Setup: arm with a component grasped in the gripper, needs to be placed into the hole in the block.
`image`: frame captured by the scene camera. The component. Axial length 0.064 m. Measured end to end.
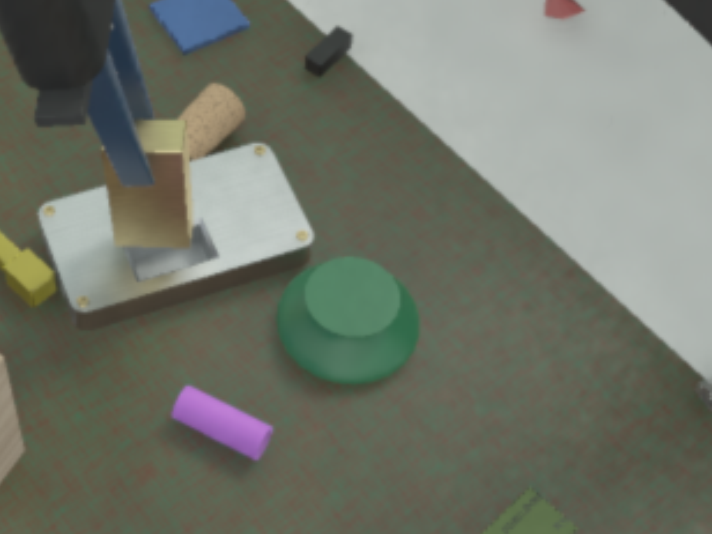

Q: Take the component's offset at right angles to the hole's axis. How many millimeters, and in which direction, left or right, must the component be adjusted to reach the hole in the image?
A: 7 mm, right
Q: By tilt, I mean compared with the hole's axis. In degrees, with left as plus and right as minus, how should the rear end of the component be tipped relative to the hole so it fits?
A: -2.6°
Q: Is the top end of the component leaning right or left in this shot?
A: Left.
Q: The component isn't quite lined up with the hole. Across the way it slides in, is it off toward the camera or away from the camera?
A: away
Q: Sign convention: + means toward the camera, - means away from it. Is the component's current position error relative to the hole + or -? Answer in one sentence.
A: The error is -.
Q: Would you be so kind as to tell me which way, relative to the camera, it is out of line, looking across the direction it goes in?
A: Away from the camera
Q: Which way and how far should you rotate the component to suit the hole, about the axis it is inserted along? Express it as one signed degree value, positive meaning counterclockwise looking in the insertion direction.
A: +24.8°
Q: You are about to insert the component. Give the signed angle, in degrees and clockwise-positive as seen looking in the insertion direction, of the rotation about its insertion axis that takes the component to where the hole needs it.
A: -24.8°
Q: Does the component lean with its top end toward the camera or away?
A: away
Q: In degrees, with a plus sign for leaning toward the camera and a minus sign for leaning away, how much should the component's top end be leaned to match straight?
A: +4.5°
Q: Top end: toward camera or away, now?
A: away
